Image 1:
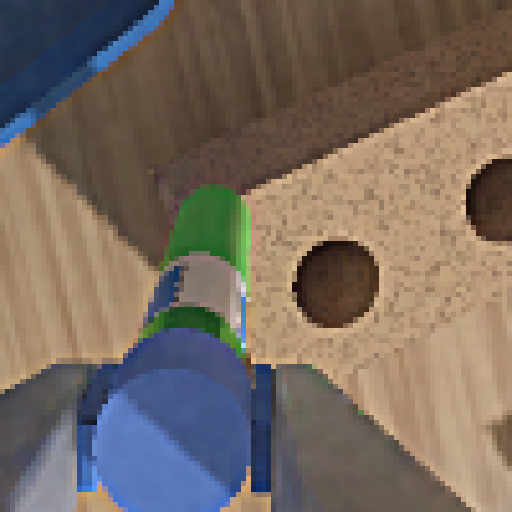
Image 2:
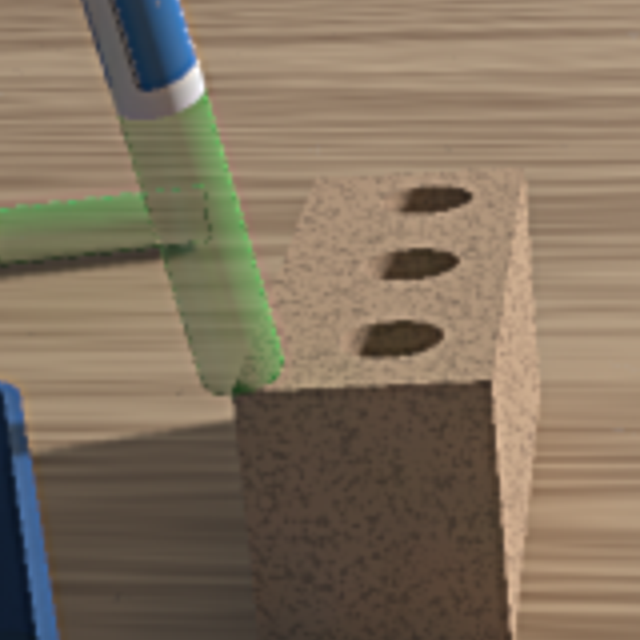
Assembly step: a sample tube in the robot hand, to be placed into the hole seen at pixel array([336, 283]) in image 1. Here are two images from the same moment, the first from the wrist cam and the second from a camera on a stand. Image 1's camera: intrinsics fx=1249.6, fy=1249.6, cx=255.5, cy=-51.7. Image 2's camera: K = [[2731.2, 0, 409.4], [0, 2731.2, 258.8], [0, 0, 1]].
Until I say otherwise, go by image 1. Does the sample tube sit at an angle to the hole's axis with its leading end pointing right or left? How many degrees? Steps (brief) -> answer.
Leading end at (214, 221)
50 mm back along its center line: (198, 305)
If it were straight, that would be at (298, 308)
The difference has a component of 96.2 px left
At about 7.27 px/mm, that's 96.2 / 7.27 = 13.2 mm
Its tail end leans asin(13.2 / 50) = 15° that way, so its leading end points right
So: right, 15°

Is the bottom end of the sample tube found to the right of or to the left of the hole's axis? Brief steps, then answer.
Leading end at (214, 221), hole at (336, 283)
Gap along the axis ≈ 1.7 mm
Pushed straight in, it lands at (212, 218)
Its miss has a component of 124.7 px left
Scale that way ≈ 5.46 px/mm
Offset = 124.7 / 5.46 = 22.8 mm
So: left

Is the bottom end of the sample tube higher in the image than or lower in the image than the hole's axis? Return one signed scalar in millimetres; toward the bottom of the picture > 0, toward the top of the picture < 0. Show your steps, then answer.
Leading end at (214, 221), hole at (336, 283)
Gap along the axis ≈ 1.7 mm
Pushed straight in, it lands at (212, 218)
Its miss has a component of 73.0 px toward the top of the picture
Scale that way ≈ 5.62 px/mm
Offset = 73.0 / 5.62 = 13.0 mm
So: -13.0
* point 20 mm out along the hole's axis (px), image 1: (375, 317)
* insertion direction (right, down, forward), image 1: [-0.26, -0.03, 0.97]
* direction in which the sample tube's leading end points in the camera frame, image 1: [0.01, -0.01, 1.00]
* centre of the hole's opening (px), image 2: (391, 339)
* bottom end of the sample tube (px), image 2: (243, 374)
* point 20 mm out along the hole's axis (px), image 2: (380, 215)
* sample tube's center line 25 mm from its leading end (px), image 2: (200, 233)
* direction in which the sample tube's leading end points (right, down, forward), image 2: [0.21, 0.83, 0.52]
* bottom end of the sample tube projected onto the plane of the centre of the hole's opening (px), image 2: (244, 384)

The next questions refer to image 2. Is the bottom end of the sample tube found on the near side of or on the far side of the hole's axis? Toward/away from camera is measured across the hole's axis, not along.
near side
